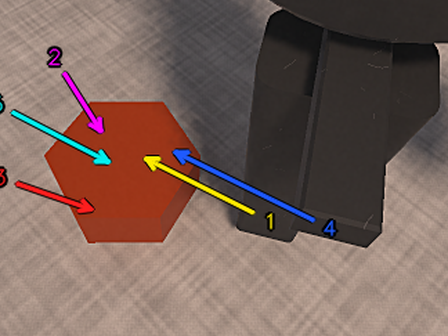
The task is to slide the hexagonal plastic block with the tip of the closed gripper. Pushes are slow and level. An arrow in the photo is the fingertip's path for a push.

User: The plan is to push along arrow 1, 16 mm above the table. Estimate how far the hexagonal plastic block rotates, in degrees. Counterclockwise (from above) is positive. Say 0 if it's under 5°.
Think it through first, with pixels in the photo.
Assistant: The push goes from [252, 212] to [146, 158].
In the photo, it goes mostly left.
The center of mass is at [126, 171]. Projected to the push's height, it's at [125, 166].
The push's line passes above the center of mass.
Pushing left, above the center of mass, turns it counterclockwise.
Answer: 14
